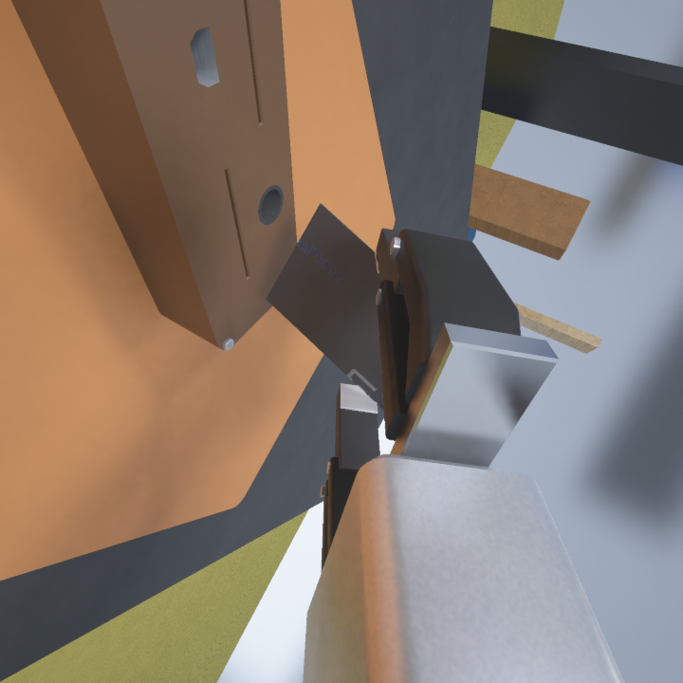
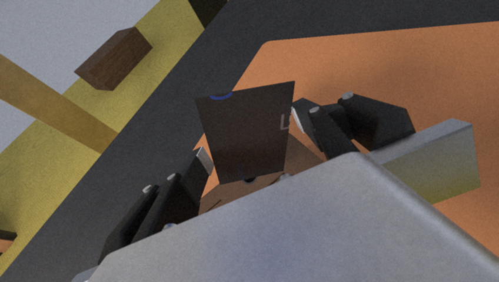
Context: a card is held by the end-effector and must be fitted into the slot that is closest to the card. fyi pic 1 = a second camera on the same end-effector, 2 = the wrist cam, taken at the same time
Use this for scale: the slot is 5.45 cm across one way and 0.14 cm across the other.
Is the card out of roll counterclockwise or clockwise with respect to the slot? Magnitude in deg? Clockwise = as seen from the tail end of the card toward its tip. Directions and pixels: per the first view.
Clockwise, 18.7°
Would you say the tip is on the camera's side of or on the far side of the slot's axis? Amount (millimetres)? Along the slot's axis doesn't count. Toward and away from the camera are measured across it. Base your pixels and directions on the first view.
Far side, 2.5 mm
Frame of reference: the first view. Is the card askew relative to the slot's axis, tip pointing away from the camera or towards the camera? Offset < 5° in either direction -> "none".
Towards
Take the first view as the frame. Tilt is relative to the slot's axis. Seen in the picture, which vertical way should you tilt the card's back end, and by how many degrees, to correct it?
Up, 17.7°
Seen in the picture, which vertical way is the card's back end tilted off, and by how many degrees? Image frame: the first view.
Down, 17.7°
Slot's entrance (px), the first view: [239, 230]
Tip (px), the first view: [290, 255]
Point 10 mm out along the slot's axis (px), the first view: [257, 238]
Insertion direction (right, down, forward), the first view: [-0.85, -0.43, 0.31]
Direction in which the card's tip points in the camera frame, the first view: [-0.73, -0.68, 0.07]
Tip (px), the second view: [252, 177]
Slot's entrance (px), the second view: [261, 191]
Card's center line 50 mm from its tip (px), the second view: [249, 136]
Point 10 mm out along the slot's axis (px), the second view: [257, 187]
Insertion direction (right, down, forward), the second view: [0.39, 0.55, 0.74]
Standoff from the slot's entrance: 25.9 mm
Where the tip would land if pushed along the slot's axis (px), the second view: [262, 189]
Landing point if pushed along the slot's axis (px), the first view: [241, 233]
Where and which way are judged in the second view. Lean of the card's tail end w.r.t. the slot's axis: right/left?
Right
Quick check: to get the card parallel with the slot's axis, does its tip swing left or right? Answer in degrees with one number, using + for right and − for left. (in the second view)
19.9
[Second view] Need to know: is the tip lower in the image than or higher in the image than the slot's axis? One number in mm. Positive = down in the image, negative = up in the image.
-2.2
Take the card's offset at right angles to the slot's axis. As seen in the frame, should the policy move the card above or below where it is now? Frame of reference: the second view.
Below
